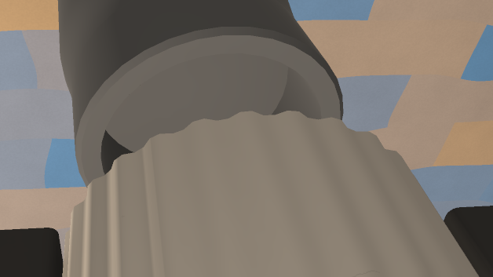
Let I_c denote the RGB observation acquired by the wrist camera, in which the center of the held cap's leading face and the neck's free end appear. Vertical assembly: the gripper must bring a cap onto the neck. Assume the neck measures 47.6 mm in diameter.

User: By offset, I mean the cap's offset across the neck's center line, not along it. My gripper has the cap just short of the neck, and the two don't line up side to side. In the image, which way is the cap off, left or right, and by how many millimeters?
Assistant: Left, 1.0 mm

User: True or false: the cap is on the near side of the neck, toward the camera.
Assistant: False

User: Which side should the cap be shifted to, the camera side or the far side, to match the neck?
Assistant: The camera side, 2.9 mm.

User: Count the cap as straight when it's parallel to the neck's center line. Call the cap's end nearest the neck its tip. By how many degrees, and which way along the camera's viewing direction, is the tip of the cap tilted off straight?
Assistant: 2° away from the camera

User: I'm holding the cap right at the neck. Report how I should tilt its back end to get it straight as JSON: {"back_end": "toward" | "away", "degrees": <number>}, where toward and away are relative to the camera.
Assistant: {"back_end": "away", "degrees": 2}

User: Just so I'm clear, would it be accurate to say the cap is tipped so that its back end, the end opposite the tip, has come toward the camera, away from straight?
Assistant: Yes

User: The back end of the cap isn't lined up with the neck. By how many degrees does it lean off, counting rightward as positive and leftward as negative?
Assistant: -4°

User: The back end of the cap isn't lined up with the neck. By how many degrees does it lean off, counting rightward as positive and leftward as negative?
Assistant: -4°

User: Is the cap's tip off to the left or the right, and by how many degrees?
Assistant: The right, 4°
